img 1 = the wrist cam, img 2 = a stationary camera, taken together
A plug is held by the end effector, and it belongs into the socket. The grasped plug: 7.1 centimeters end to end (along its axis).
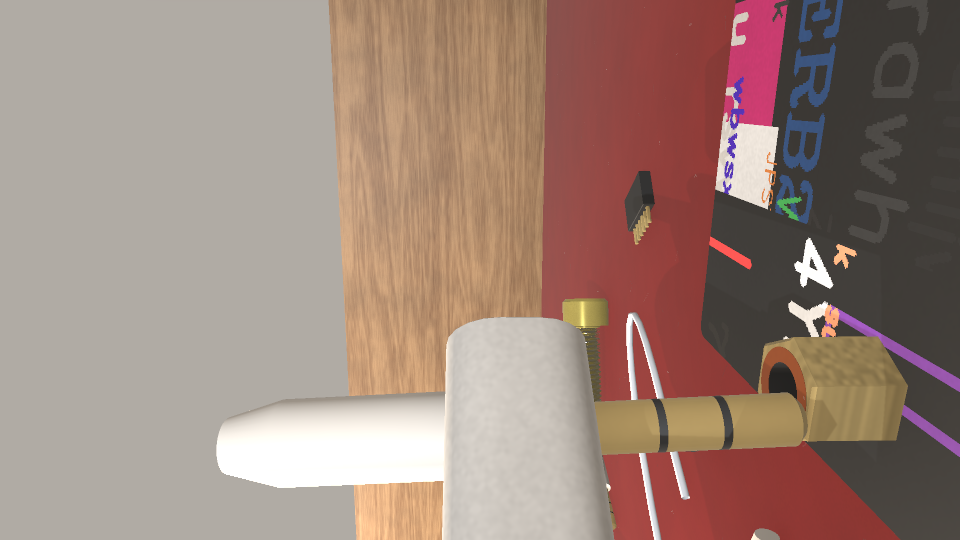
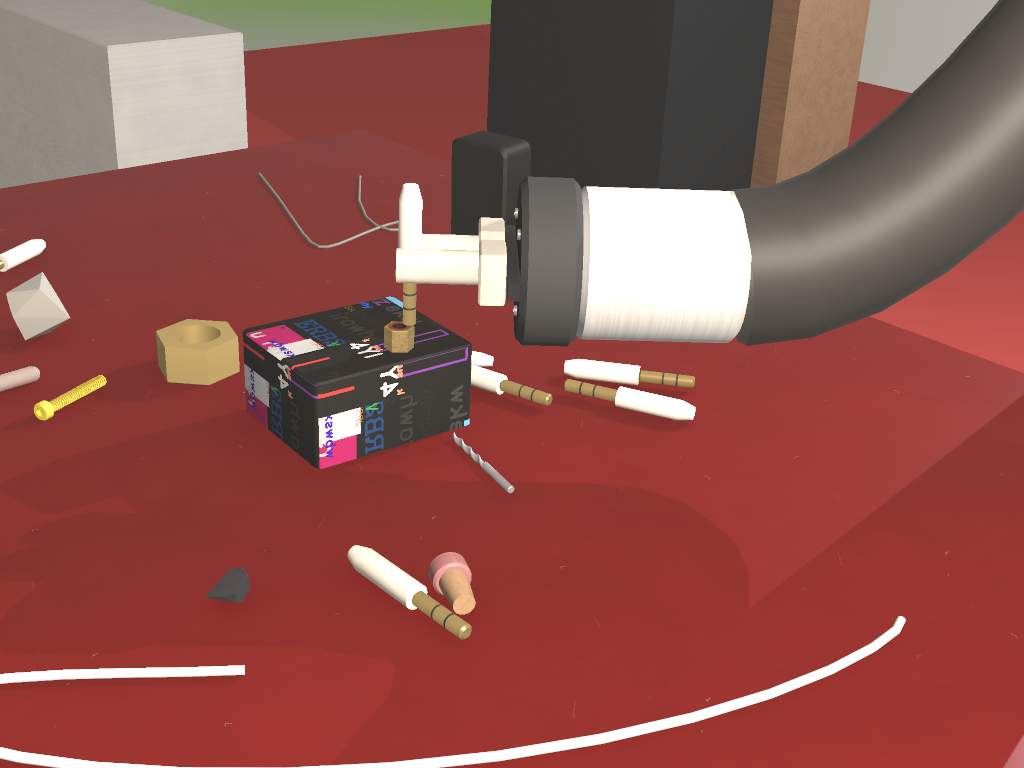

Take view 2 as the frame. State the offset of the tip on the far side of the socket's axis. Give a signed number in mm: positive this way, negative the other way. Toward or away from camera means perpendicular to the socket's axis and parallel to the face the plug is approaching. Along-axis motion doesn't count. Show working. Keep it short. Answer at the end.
View 2: tip at (409, 324), socket at (399, 326)
View 1: tip at (798, 418), socket at (782, 389)
Let g be the gap along the axis, d the offset away from view 2's camera, and s the offset to the right in view 2
s ≈ 4.8 mm
In view 2 it looks 0.8 mm out along the axis: 0.92 g + 0.39 d = 0.8
In view 1 it looks -1.4 mm out along the axis: 0.89 g - 0.4 d - 0.22 s = -1.4
Solving: g = 0.3 mm, d = 1.4 mm
So: 1.4
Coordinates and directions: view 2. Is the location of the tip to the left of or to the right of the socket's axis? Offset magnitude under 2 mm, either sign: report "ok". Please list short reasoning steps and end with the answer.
Tip at (409, 324), socket at (399, 326)
Gap along the axis ≈ 0.3 mm
Pushed straight in, it lands at (409, 325)
Its miss has a component of 10.0 px to the right
Scale that way ≈ 2.09 px/mm
Offset = 10.0 / 2.09 = 4.8 mm
So: right
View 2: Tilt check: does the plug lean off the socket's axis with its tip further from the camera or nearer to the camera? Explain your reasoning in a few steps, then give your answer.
Tip at (409, 324)
50 mm back along its center line: (410, 227)
If it were straight, that would be at (410, 224)
The difference has a component of 2.7 px nearer to the camera
At about 0.69 px/mm, that's 2.7 / 0.69 = 3.9 mm
Its tail end leans asin(3.9 / 50) = 4° that way, so its tip points further from the camera
So: further
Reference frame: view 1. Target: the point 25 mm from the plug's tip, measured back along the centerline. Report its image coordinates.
(591, 428)
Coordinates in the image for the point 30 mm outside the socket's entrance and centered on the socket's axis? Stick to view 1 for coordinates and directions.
(549, 391)
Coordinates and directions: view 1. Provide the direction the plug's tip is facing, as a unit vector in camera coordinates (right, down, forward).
[1.00, -0.06, -0.04]
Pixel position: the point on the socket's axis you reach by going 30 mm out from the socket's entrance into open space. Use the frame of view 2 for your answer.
(399, 267)
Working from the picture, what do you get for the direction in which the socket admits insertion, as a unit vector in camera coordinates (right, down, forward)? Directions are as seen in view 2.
[-0.04, 0.90, 0.43]
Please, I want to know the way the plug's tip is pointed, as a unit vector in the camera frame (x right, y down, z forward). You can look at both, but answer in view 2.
[-0.05, 0.87, 0.50]
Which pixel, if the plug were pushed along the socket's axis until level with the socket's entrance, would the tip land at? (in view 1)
(801, 418)
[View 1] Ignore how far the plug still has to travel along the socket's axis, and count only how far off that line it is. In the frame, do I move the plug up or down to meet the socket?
up
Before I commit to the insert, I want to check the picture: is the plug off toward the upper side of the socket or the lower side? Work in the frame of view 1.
It's off toward the lower side in the picture.
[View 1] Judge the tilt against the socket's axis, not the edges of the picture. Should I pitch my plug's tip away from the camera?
Yes.
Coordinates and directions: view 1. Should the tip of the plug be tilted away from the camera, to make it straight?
Yes
